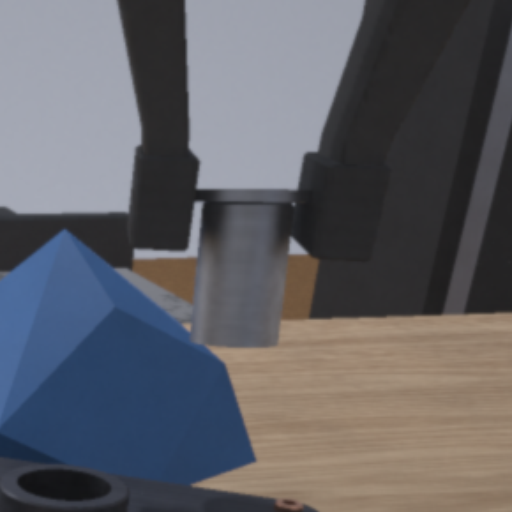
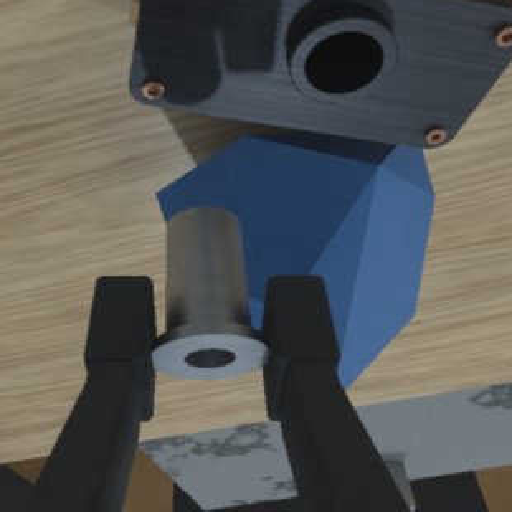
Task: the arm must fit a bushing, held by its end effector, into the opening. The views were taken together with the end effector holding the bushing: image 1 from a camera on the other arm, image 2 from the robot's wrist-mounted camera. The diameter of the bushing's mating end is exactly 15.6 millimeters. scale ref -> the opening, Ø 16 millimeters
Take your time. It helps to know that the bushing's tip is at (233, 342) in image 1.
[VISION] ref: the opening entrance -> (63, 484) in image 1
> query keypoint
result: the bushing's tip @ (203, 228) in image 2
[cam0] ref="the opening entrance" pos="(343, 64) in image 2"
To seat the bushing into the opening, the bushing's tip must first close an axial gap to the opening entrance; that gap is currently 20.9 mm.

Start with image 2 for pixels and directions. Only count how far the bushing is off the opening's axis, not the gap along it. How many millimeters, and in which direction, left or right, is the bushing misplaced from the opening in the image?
33 mm, left
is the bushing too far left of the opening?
yes
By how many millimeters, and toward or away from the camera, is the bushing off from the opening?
21 mm away from the camera.
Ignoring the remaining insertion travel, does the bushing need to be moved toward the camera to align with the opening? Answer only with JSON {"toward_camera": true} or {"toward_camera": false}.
{"toward_camera": true}
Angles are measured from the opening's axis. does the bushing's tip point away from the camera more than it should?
no
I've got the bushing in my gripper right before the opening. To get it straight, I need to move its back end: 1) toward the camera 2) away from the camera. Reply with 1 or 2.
1
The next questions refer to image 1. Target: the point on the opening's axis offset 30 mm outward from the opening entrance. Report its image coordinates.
(79, 304)
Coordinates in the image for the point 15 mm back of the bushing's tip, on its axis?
(242, 257)
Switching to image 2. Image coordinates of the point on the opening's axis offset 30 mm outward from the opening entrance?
(380, 176)
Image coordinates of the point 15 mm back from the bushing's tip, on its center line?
(206, 296)
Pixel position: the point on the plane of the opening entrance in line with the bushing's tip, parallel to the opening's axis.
(202, 154)
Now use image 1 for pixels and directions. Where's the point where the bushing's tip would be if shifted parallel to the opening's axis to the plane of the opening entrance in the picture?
(217, 450)
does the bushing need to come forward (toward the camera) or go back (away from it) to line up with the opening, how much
forward, 29 mm
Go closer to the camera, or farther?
Closer.
